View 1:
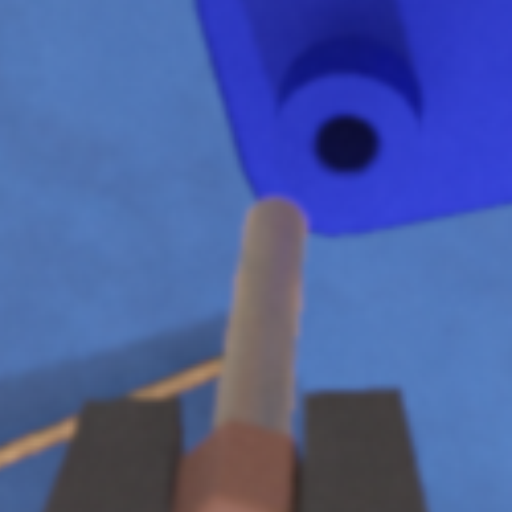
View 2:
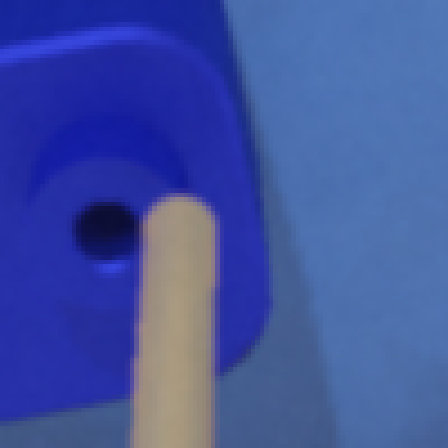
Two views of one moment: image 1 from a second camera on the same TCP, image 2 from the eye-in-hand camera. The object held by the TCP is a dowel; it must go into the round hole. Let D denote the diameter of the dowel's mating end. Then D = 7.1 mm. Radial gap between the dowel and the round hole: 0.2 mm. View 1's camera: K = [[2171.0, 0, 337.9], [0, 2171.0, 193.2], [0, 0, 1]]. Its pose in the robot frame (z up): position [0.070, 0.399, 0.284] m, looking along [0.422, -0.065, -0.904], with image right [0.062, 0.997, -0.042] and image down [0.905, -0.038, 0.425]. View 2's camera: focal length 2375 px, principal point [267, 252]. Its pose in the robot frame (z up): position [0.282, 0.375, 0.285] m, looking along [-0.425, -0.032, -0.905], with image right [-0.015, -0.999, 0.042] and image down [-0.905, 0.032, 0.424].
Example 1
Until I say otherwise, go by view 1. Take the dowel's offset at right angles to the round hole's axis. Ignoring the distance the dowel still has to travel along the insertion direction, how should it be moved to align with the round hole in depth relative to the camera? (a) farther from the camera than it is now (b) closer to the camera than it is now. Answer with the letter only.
b
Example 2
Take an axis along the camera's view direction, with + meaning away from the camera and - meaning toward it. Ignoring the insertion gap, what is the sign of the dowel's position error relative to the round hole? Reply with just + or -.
+
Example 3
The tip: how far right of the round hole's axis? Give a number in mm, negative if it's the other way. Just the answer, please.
-7
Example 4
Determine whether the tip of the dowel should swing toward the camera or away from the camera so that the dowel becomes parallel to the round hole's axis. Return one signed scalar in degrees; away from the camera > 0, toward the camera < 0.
-5.1
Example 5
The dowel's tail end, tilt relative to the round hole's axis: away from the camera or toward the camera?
toward
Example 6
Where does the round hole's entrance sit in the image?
[346, 145]
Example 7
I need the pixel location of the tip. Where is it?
[276, 224]
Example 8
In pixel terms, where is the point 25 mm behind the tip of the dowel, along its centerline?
[265, 310]
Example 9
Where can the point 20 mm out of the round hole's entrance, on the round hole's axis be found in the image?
[339, 219]
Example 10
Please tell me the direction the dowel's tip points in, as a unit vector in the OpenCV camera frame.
[0.02, -0.35, 0.94]
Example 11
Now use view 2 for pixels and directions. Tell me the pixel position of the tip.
[180, 226]
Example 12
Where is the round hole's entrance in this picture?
[107, 234]
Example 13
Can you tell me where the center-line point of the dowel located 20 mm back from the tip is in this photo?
[176, 327]
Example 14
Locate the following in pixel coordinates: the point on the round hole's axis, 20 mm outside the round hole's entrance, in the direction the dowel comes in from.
[103, 317]
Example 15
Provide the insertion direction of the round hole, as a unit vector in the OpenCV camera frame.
[-0.04, -0.42, 0.90]
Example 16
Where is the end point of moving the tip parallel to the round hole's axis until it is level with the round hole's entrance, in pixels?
[179, 188]
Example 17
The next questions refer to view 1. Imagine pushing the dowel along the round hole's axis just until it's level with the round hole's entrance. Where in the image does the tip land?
[281, 188]
